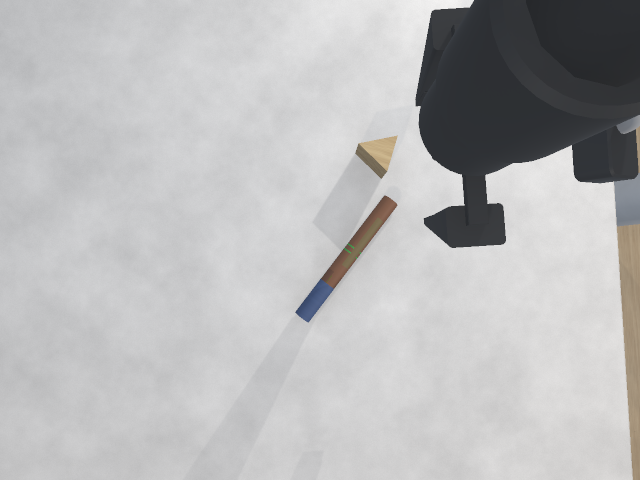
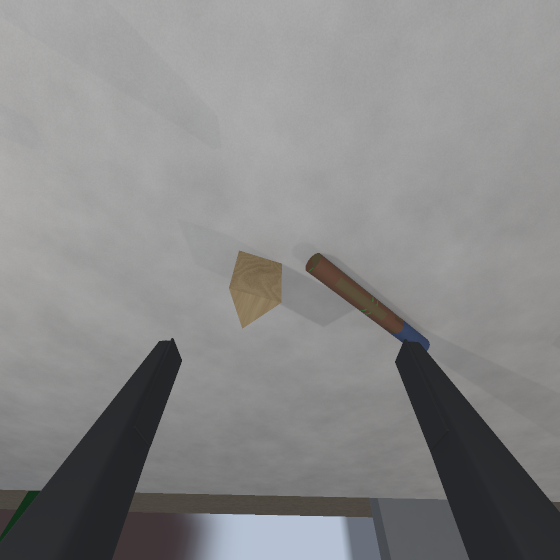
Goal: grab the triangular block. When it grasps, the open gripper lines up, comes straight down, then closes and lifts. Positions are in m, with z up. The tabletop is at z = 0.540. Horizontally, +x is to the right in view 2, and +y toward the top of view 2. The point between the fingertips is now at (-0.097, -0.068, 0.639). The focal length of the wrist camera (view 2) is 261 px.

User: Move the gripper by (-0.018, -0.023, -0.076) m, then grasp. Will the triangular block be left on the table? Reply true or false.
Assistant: false

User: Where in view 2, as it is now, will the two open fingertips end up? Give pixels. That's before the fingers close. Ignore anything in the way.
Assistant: (196, 280) and (324, 280)

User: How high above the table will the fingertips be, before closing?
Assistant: 0.023 m
